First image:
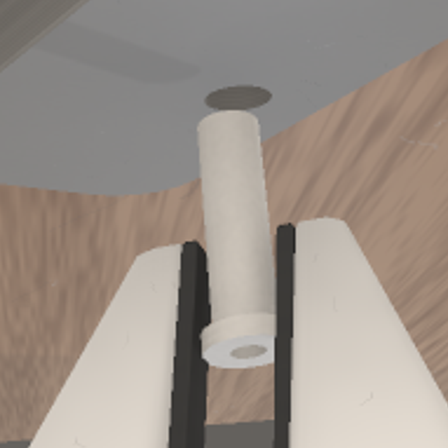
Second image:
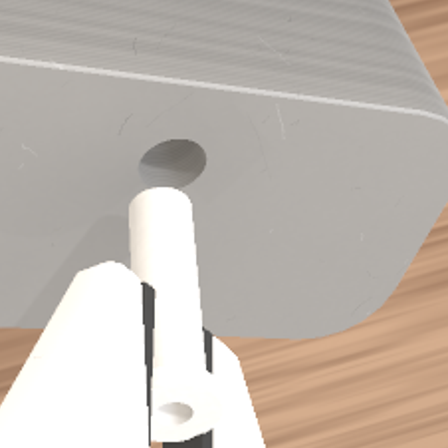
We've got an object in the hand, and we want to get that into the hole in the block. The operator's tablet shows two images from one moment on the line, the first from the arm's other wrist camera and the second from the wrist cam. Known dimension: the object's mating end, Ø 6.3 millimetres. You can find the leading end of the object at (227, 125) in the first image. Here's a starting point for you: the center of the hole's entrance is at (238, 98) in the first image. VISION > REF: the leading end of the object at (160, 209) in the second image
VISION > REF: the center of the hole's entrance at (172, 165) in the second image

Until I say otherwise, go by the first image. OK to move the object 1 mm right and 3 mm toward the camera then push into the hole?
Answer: Not yet. That move goes the wrong way. Swing the object's rear end 9° away from the camera, pivoting on its leading end. Move the object 1 mm right and 3 mm away from the camera. Then slide it straight in.
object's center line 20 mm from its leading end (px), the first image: (244, 312)
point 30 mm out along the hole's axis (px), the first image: (258, 391)
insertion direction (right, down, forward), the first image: [-0.11, -0.88, 0.46]
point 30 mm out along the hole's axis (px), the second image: (246, 408)
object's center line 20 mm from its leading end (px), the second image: (171, 376)
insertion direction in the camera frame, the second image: [-0.26, -0.60, 0.75]
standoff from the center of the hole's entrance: 4 mm
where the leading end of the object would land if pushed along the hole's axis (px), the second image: (152, 181)
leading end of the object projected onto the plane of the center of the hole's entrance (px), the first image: (225, 90)
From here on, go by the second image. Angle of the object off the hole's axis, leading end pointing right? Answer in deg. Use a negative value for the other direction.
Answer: 9
